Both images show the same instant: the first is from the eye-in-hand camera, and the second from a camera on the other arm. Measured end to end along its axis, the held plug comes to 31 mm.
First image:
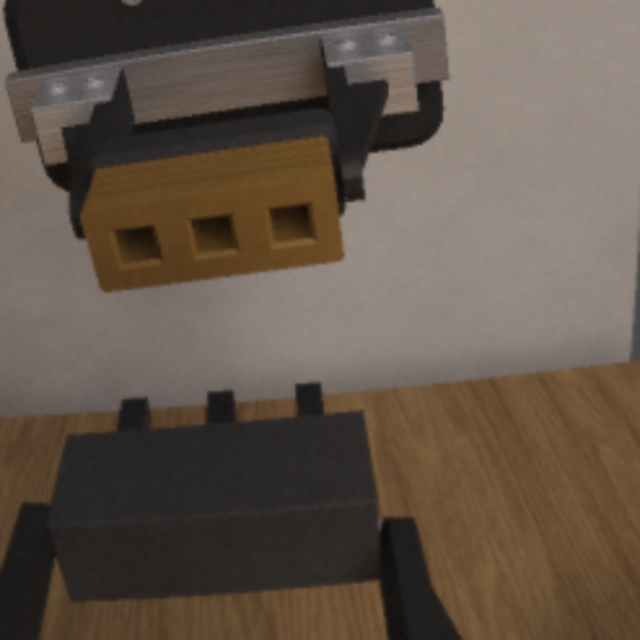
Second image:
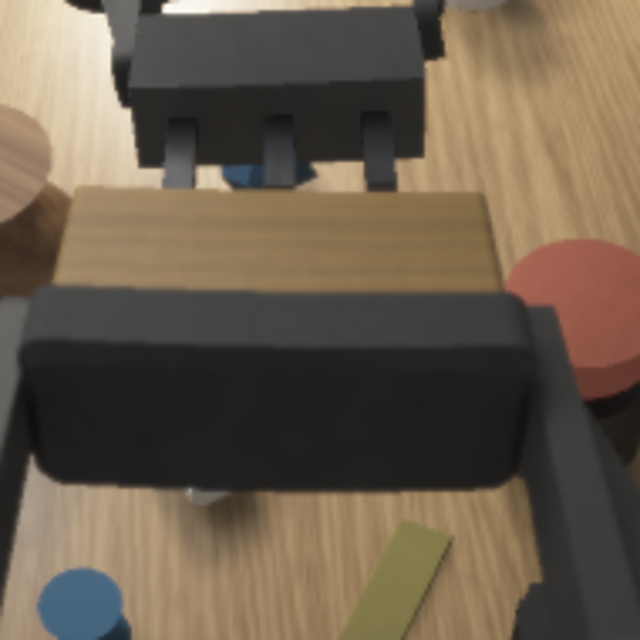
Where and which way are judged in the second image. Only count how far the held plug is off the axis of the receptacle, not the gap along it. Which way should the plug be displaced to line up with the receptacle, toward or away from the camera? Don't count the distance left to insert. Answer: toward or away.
toward
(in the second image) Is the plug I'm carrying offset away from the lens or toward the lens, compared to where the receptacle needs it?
It's offset away from the lens.
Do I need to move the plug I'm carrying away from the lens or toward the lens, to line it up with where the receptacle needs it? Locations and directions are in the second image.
I need to move it toward the lens.
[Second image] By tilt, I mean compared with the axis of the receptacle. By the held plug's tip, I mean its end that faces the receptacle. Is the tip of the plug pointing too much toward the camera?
No
